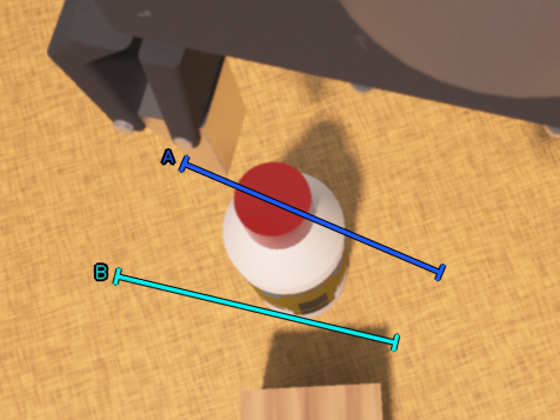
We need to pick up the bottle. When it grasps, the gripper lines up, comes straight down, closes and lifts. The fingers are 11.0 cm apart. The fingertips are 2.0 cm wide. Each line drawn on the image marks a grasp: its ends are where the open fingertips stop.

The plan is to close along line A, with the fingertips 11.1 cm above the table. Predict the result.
It's held firmly, and lifts cleanly.
